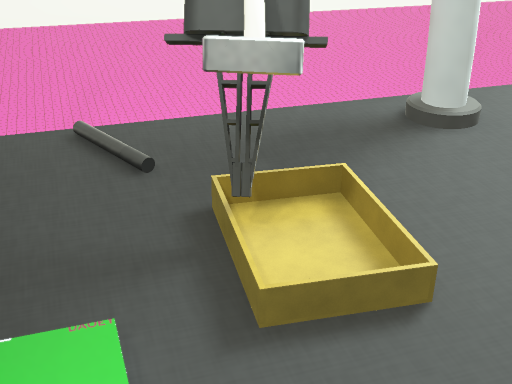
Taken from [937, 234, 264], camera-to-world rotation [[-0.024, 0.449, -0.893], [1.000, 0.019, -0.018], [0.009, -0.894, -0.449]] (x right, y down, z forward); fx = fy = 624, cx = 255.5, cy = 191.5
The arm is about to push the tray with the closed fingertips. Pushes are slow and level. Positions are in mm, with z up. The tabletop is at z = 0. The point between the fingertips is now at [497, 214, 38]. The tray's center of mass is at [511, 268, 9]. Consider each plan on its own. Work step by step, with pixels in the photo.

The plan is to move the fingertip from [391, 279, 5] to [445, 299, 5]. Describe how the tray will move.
Center of mass: [308, 238]
Path: [313, 178] to [340, 204]
Looking along the push, its line passes 53 mm left of the center of mass.
Pushing on the left turns it clockwise.
Answer: It slides, and turns clockwise by about 10° (seen from above).

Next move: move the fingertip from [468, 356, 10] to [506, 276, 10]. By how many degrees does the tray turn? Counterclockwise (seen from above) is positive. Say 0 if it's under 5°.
Center of mass: [308, 238]
Path: [410, 213] to [319, 234]
Looking along the push, its line passes 1 mm right of the center of mass.
That leaves almost no lever to turn it.
Answer: 0
